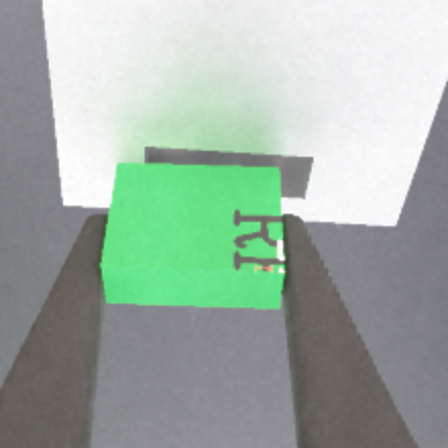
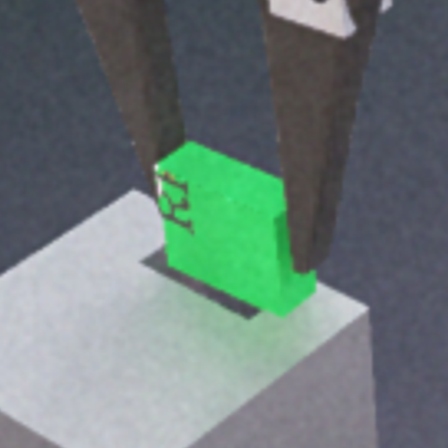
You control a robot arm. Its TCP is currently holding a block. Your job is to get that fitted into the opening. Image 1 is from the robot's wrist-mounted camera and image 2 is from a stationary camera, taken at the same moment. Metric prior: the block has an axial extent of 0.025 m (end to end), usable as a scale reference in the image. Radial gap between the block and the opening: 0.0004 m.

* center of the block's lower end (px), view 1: (197, 184)
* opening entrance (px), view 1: (227, 173)
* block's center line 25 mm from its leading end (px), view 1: (192, 286)
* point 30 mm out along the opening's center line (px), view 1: (224, 299)
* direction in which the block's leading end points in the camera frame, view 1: [0.04, -0.72, 0.69]
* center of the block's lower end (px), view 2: (241, 278)
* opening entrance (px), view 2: (211, 277)
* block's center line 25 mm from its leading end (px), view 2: (231, 180)
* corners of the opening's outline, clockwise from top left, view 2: (137, 262), (176, 235), (287, 292), (248, 320)
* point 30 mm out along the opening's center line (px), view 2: (196, 158)
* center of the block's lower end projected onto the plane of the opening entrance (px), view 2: (242, 279)
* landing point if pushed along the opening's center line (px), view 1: (197, 183)

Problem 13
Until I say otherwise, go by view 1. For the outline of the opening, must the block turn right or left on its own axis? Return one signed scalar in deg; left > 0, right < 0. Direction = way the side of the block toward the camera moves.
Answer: -3

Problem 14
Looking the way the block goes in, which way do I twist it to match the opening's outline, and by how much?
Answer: Clockwise, 3°

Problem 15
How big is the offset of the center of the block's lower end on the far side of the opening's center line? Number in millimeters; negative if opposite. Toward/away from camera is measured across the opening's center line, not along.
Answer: 3.1

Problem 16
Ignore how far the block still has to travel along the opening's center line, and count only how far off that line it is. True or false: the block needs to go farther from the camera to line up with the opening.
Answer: False

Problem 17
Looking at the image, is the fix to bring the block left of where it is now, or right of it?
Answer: The fix is to bring it right.

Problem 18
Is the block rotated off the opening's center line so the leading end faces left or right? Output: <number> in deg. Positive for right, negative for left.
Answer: 0
